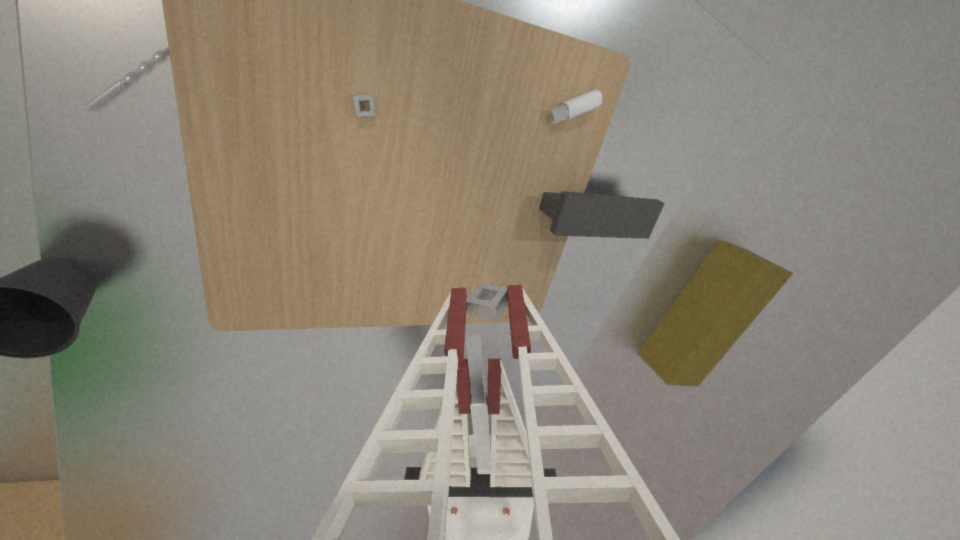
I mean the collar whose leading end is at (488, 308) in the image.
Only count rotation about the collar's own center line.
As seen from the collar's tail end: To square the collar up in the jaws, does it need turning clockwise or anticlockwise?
Anticlockwise

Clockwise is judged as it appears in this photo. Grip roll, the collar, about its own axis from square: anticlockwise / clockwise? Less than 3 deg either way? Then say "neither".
Clockwise

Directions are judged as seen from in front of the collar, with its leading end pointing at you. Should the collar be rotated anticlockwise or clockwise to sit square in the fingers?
Clockwise

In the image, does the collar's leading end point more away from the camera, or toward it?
Away
